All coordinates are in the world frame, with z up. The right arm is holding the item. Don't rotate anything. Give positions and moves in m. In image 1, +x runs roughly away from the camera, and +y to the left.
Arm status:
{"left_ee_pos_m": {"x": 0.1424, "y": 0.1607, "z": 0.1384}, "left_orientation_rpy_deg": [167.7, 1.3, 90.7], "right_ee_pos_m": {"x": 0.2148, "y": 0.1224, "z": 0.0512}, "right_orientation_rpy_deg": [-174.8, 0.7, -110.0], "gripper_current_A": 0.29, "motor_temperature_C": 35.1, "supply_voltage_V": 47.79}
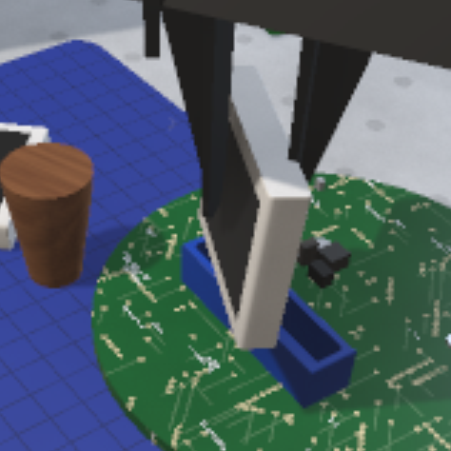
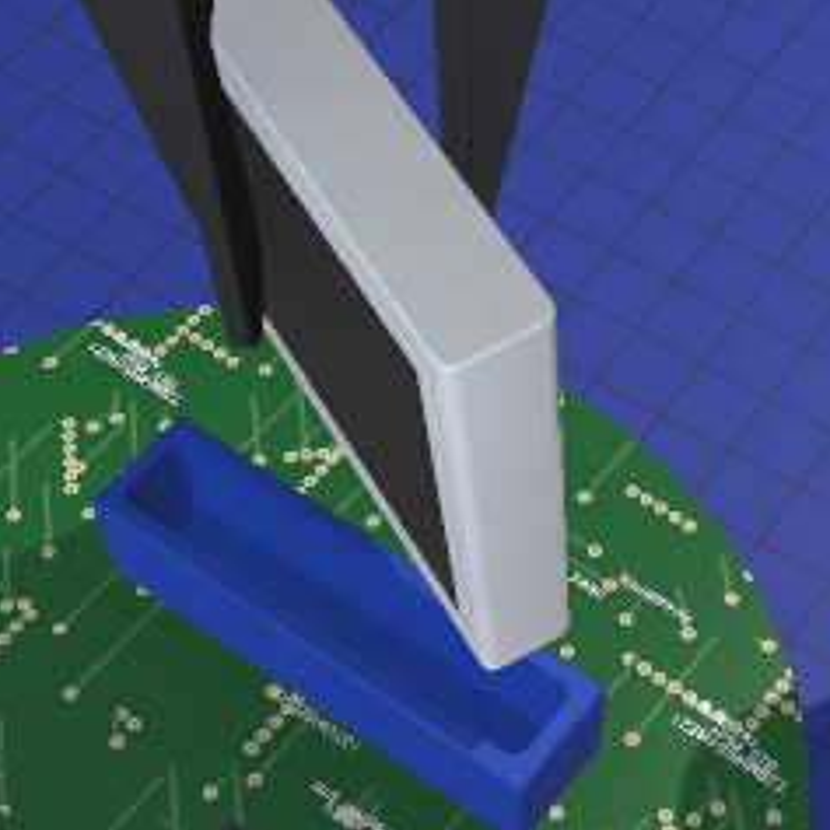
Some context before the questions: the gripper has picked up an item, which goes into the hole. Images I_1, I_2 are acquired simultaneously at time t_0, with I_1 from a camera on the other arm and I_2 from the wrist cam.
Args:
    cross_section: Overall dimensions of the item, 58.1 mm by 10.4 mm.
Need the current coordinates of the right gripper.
{"x": 0.2148, "y": 0.1224, "z": 0.0512}
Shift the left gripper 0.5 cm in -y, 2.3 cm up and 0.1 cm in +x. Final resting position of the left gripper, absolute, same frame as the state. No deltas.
{"x": 0.1434, "y": 0.1557, "z": 0.1614}
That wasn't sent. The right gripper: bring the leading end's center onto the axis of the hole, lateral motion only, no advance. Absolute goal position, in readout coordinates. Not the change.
{"x": 0.2213, "y": 0.1123, "z": 0.0512}
